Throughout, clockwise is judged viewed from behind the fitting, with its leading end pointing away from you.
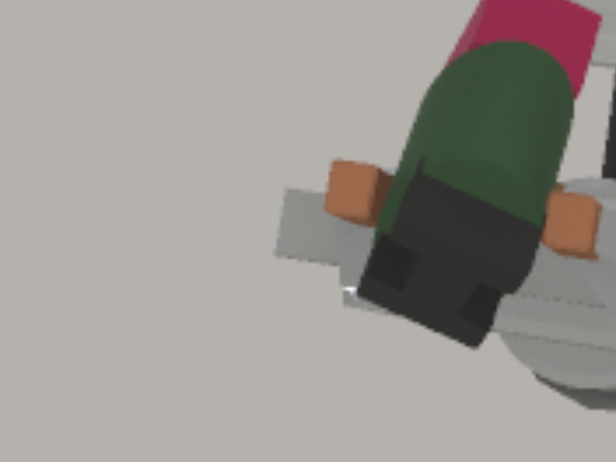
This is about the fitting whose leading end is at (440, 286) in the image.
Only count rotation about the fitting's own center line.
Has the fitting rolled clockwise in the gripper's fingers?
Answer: No
